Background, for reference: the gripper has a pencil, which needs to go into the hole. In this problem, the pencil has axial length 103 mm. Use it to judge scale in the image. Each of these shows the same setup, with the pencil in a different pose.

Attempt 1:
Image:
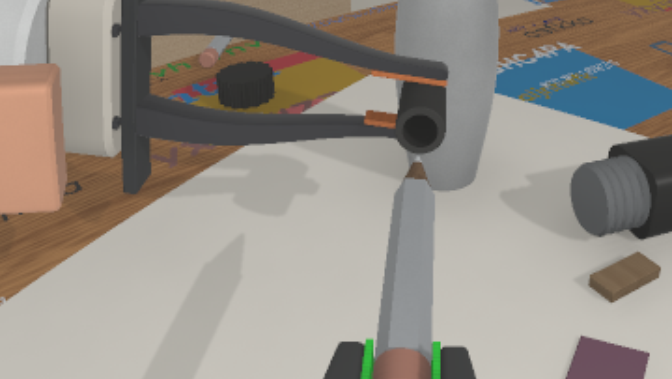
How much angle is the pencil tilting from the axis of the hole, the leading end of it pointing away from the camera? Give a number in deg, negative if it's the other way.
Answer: 0

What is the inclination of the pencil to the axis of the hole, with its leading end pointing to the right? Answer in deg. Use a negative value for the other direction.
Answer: 0

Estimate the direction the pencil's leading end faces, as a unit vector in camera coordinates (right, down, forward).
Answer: [-0.06, -0.53, 0.85]

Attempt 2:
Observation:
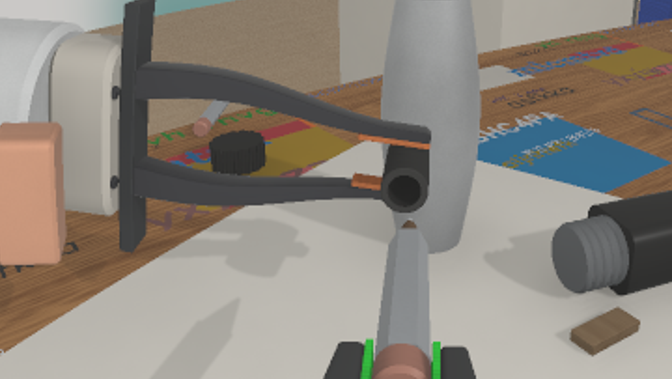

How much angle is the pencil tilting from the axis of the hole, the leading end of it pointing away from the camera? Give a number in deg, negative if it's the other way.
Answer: 6

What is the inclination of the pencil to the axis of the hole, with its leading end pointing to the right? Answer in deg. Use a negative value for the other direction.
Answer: 0

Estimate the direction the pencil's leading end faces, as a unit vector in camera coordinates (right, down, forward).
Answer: [-0.09, -0.33, 0.94]

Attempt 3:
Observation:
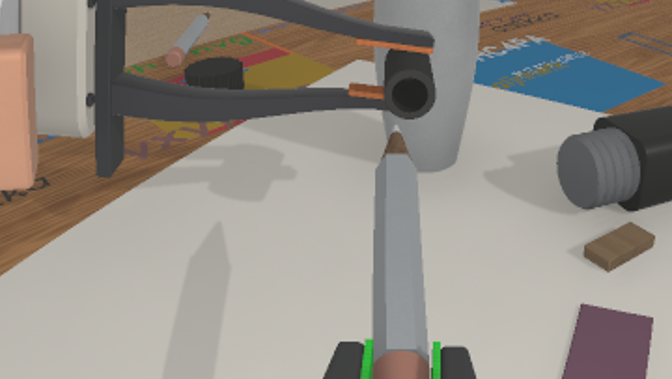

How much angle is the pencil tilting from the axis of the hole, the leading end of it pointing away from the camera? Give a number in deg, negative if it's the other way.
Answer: -8

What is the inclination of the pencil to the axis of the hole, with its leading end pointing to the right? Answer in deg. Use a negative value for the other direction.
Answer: 1

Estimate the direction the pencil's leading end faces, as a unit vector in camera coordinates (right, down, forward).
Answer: [-0.12, -0.62, 0.78]

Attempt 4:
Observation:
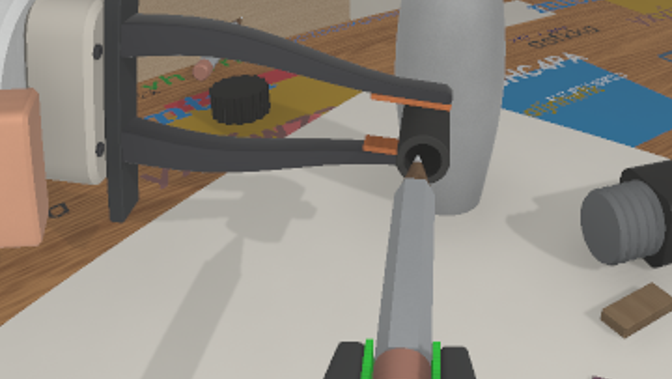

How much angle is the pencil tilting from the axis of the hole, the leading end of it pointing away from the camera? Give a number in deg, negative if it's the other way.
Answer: 0

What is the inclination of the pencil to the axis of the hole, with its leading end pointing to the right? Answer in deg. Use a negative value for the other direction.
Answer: 0

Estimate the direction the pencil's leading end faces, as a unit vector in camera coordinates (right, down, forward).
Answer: [-0.06, -0.53, 0.85]

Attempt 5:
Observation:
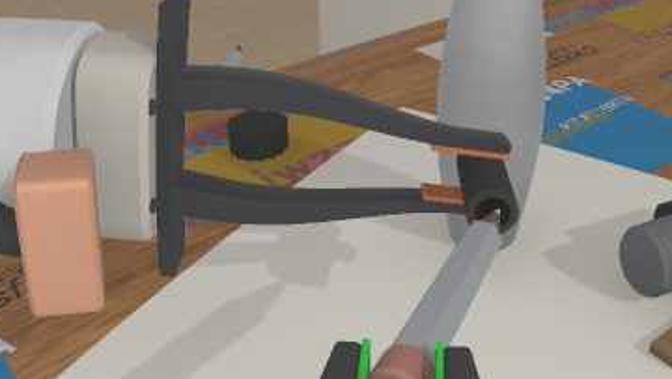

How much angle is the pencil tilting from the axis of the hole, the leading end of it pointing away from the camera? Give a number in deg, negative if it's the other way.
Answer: 14

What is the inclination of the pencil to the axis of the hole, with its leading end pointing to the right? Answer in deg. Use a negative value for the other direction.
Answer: 15

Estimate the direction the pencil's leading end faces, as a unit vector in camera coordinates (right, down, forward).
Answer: [0.19, -0.36, 0.91]

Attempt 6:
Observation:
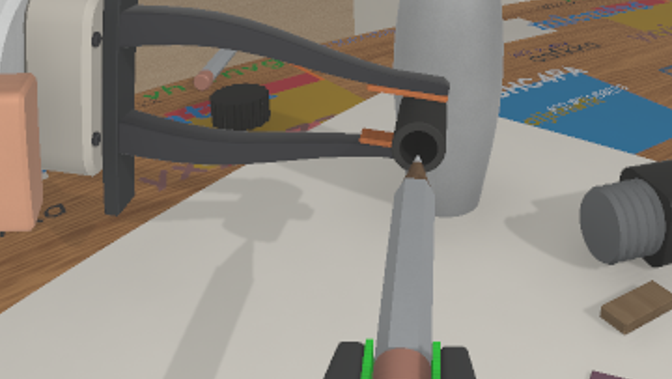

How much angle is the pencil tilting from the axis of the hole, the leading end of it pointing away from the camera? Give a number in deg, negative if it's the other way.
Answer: -3

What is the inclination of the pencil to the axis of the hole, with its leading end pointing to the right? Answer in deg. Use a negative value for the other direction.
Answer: -1

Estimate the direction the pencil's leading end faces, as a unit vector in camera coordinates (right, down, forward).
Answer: [-0.06, -0.53, 0.85]

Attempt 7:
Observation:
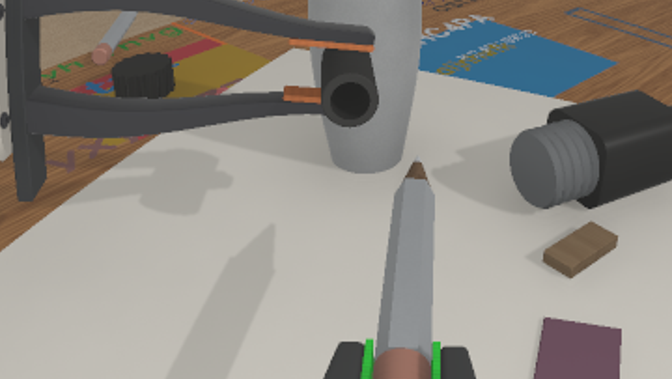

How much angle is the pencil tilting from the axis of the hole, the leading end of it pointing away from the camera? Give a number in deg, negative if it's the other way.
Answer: 2

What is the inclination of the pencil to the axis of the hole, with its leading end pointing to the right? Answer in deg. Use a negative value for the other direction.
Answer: 9

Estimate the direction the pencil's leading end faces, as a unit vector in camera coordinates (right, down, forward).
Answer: [-0.06, -0.53, 0.85]

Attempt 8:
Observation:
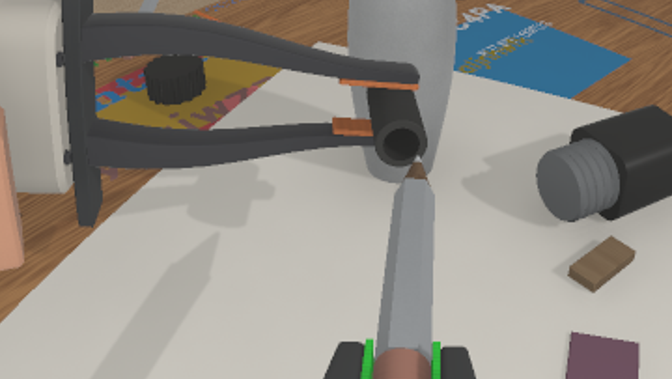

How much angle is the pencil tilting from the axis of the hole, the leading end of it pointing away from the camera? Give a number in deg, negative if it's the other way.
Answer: 7

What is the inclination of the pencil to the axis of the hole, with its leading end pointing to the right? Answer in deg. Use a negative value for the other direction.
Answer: 8

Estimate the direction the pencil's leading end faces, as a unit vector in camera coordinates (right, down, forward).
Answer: [-0.06, -0.53, 0.85]
